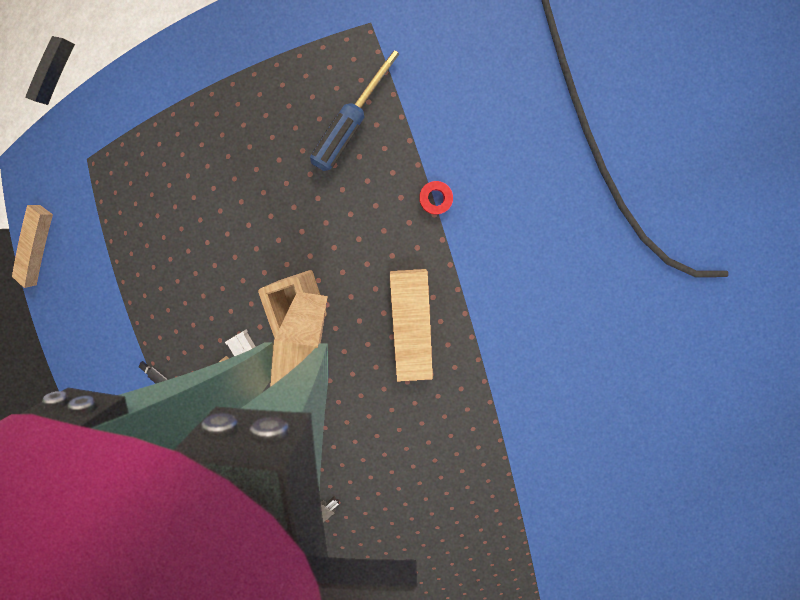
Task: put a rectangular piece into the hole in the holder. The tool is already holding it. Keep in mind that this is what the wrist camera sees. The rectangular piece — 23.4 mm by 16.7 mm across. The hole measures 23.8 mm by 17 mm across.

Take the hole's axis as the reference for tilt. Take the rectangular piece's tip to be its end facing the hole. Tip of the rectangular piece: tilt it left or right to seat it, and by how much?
Right by 7°
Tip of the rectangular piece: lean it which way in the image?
Right
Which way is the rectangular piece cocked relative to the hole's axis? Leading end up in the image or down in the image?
up
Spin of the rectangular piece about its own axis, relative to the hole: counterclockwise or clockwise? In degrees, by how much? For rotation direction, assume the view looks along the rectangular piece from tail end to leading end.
clockwise, 28°
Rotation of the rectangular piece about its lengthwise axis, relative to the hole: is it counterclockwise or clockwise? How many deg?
clockwise, 28°
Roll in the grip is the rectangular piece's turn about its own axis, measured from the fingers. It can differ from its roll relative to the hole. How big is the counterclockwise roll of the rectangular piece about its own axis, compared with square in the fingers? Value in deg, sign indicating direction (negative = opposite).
-11
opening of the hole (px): [286, 309]
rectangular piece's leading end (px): [309, 314]
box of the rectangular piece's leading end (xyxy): [292, 291, 327, 336]
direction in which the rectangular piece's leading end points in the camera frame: [-0.12, -0.28, 0.95]
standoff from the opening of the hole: 13.0 mm
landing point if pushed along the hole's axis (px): [314, 309]
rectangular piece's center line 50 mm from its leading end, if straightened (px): [284, 338]
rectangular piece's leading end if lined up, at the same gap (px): [279, 314]
